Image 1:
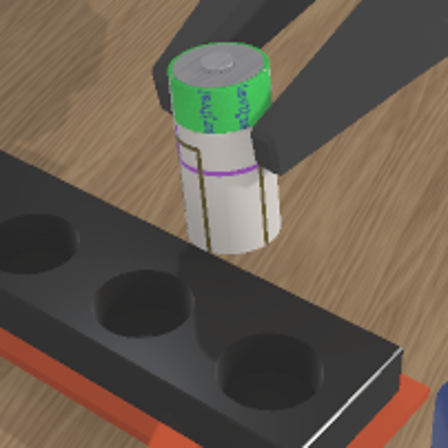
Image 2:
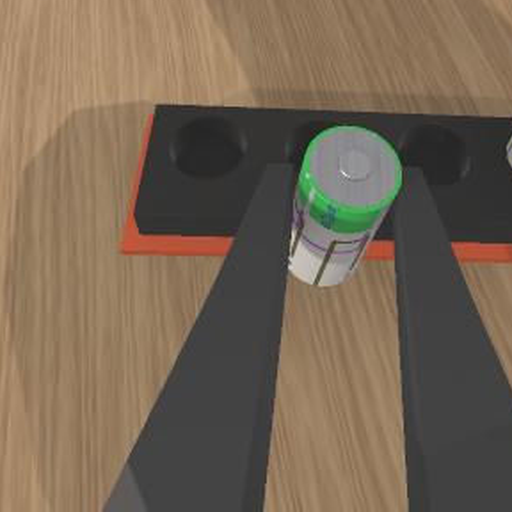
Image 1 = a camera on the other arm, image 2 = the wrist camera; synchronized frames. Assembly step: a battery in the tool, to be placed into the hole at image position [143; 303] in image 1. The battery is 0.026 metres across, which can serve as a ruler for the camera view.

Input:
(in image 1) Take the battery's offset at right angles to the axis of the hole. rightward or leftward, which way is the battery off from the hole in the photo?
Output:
rightward

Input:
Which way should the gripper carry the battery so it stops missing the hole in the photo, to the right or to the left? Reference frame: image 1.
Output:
It should carry it to the left.

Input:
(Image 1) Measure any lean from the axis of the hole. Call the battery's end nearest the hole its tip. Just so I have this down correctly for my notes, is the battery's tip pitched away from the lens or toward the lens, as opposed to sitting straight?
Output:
Toward

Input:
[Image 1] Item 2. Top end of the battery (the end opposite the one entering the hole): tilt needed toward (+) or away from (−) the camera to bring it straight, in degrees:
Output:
4°

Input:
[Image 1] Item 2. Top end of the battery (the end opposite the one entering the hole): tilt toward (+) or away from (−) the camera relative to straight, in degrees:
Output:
-4°

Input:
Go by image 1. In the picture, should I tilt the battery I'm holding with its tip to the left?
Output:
Yes

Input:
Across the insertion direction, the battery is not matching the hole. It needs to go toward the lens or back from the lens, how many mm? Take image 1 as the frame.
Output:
Toward the lens, 28.0 mm.

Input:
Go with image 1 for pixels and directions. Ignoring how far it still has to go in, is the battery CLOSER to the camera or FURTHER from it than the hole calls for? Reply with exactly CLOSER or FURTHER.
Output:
FURTHER
